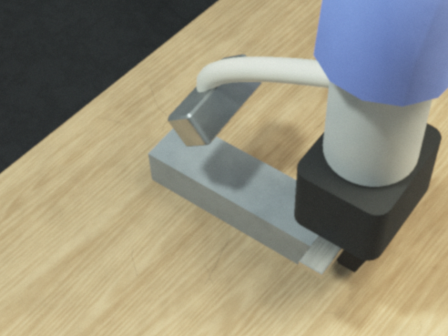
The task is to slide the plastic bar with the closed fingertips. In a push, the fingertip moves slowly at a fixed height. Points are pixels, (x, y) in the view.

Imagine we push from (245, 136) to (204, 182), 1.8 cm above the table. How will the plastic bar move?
It slides, and turns counterclockwise by about 30° (seen from above).
